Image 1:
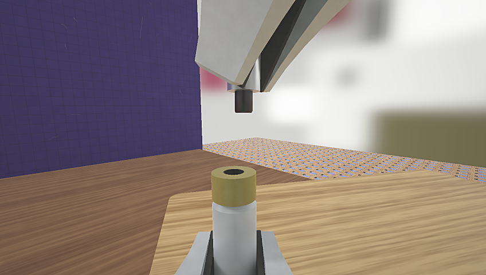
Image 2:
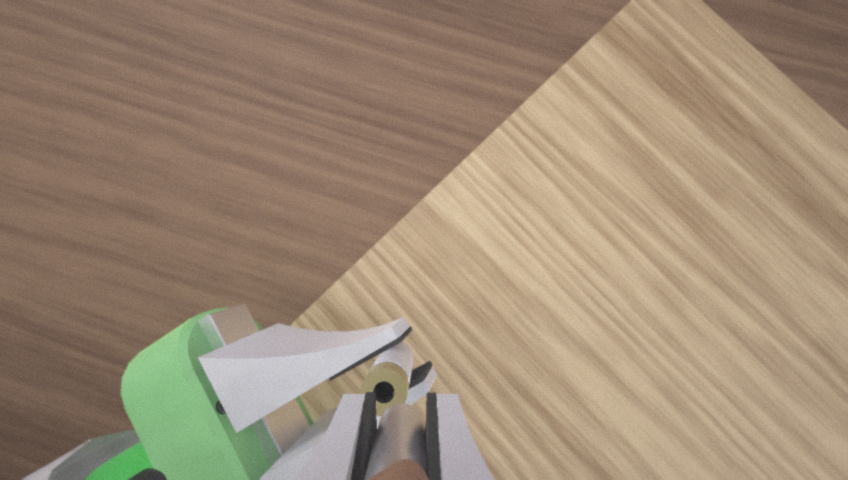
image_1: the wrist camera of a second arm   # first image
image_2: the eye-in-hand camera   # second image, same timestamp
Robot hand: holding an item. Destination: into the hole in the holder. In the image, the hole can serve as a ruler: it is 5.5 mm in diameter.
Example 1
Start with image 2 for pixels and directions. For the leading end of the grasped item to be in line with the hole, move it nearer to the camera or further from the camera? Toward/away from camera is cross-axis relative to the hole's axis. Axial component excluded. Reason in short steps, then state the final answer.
Image 2: tip at (403, 415), hole at (383, 392)
Image 1: tip at (243, 112), hole at (233, 171)
Let g be the gap along the axis, d the offset away from image 2's camera, and s the offset to the right in image 2
s ≈ 5.8 mm
In image 2 it looks 2.8 mm out along the axis: 0.33 g + 0.94 d - 0.08 s = 2.8
In image 1 it looks 16.7 mm out along the axis: 0.96 g - 0.21 d + 0.19 s = 16.7
Solving: g = 15.8 mm, d = -2.1 mm
Answer: further

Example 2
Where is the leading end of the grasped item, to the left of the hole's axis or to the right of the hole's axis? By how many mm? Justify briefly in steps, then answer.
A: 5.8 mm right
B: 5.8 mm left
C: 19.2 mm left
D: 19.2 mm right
Tip at (403, 415), hole at (383, 392)
Gap along the axis ≈ 15.8 mm
Pushed straight in, it lands at (407, 391)
Its miss has a component of 22.5 px to the right
Scale that way ≈ 3.86 px/mm
Offset = 22.5 / 3.86 = 5.8 mm
Answer: A
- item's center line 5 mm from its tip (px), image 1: (243, 95)
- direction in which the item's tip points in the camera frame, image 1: [-0.01, 1.00, 0.09]
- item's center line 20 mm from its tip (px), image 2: (398, 464)
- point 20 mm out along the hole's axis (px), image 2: (371, 424)
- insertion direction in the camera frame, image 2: [0.02, 0.09, 1.00]
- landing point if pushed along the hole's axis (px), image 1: (244, 166)
